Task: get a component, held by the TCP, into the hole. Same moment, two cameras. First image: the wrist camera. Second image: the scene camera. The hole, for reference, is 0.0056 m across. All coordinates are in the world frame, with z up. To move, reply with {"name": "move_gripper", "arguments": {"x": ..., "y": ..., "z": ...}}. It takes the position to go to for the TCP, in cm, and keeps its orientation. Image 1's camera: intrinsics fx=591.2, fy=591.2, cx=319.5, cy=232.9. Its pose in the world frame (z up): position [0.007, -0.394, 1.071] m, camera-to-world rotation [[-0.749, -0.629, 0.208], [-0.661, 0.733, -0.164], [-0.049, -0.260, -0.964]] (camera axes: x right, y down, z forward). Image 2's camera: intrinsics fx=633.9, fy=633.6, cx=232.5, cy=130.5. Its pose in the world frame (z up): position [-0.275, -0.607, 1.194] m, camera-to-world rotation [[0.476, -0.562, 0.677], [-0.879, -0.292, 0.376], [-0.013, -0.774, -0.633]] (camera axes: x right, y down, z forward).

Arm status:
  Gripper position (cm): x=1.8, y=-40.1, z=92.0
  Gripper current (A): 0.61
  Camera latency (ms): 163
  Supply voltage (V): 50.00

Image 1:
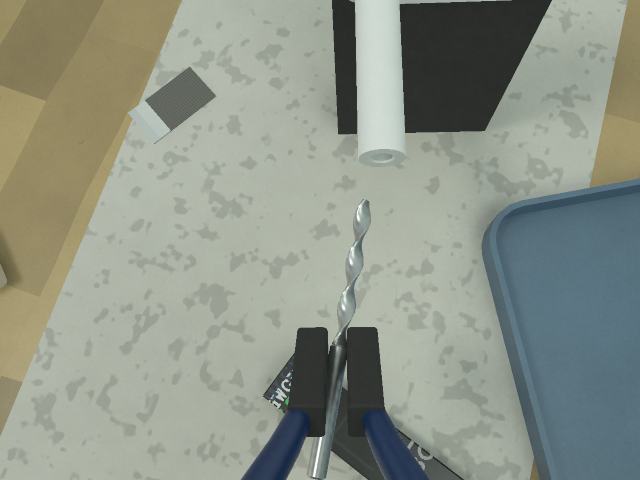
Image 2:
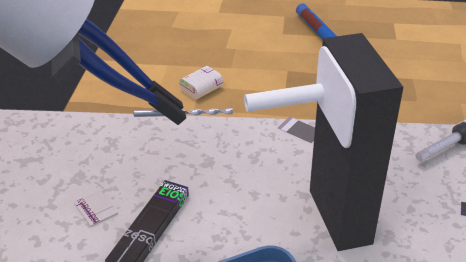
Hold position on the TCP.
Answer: {"name": "move_gripper", "arguments": {"x": 1.8, "y": -40.1, "z": 92.0}}
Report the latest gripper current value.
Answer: 0.61 A
